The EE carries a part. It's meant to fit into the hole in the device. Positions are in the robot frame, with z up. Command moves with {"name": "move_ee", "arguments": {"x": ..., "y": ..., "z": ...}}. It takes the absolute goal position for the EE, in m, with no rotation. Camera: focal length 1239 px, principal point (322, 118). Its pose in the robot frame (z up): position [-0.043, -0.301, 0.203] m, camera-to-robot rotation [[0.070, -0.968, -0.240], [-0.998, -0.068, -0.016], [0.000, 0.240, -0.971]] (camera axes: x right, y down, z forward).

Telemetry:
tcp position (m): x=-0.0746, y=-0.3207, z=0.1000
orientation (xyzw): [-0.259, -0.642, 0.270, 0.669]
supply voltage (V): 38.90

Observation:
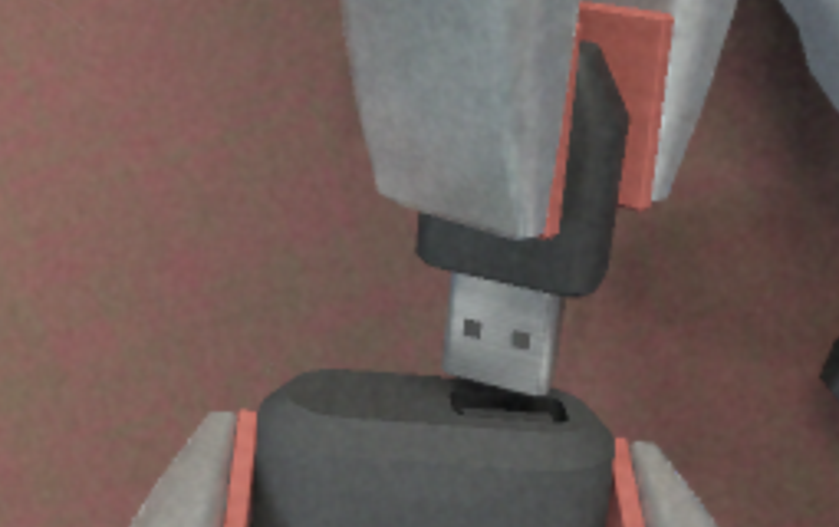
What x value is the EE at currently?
-0.0746 m
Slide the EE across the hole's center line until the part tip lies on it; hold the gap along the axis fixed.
{"name": "move_ee", "arguments": {"x": -0.0745, "y": -0.3214, "z": 0.1029}}
